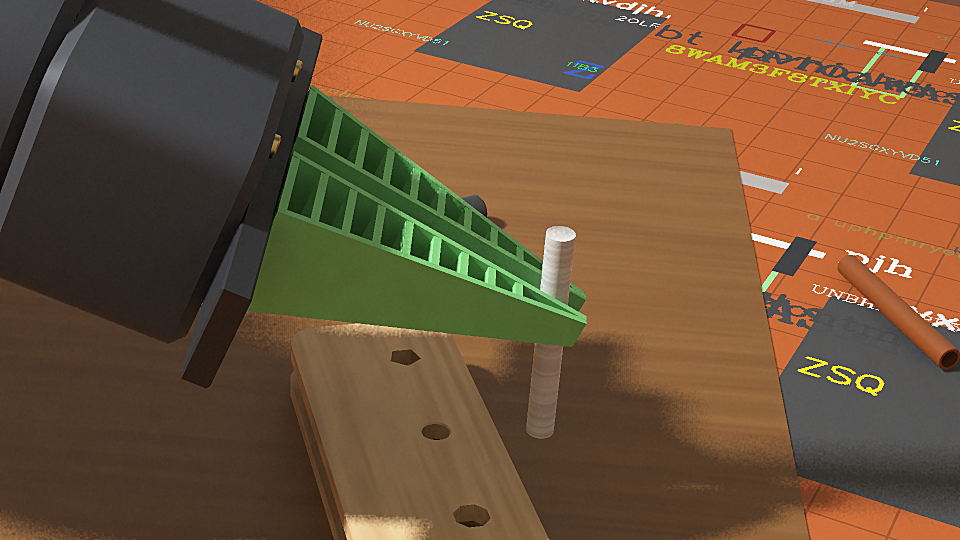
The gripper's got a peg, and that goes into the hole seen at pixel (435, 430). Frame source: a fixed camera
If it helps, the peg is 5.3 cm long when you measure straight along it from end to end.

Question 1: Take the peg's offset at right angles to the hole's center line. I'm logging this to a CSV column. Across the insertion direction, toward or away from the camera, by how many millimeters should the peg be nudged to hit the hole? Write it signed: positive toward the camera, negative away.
-3.6
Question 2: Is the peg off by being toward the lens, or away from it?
Toward the lens, 3.6 mm.
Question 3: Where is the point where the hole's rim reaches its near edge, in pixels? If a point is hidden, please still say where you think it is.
(434, 438)
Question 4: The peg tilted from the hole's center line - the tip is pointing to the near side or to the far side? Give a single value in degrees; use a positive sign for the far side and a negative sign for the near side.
3.6
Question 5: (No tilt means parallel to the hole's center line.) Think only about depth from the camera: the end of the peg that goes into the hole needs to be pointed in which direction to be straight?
Toward the camera
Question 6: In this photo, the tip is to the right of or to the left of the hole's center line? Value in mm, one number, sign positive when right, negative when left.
24.2
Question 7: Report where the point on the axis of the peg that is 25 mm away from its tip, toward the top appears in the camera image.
(549, 341)
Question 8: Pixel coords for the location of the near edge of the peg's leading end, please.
(539, 438)
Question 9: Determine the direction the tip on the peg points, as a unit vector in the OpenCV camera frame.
[-0.07, 0.84, 0.54]
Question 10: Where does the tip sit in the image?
(539, 429)
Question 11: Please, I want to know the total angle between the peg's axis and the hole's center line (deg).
3.6°
